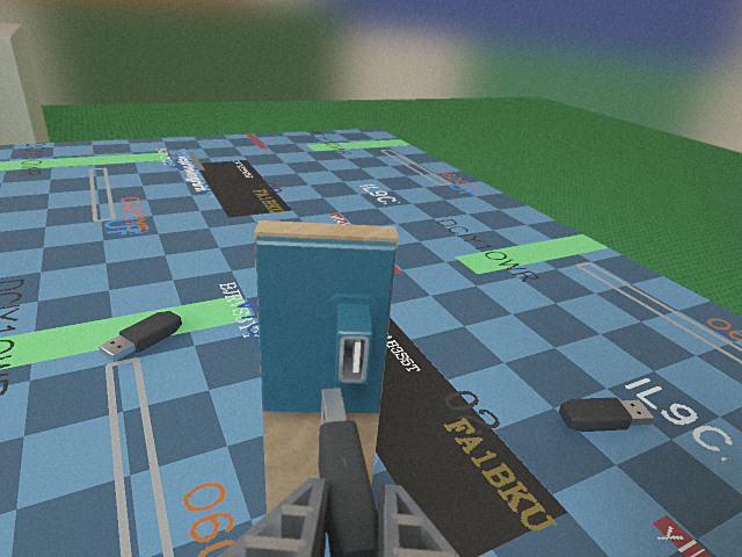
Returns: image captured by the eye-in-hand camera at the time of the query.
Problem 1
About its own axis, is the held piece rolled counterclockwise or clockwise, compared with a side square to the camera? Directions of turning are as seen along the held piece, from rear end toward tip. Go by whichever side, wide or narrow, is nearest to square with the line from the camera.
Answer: clockwise
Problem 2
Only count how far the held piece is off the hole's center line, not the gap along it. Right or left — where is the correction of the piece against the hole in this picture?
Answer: Right
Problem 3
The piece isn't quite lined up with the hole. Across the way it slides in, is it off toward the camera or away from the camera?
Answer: away
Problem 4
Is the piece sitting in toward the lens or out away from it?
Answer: out
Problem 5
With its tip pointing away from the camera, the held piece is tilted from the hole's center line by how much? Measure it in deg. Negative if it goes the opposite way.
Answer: +1
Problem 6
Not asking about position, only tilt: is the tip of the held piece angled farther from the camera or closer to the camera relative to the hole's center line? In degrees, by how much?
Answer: farther, 1°
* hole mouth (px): [353, 359]
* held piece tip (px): [330, 406]
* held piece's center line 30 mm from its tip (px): [349, 514]
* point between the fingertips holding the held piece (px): [352, 516]
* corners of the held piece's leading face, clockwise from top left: [321, 388], [340, 387], [338, 424], [320, 425]
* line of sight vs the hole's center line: 38°
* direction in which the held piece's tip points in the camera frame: [-0.19, -0.48, 0.86]
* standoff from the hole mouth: 7 mm
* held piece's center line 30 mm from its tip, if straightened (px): [326, 517]
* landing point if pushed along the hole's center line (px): [330, 388]
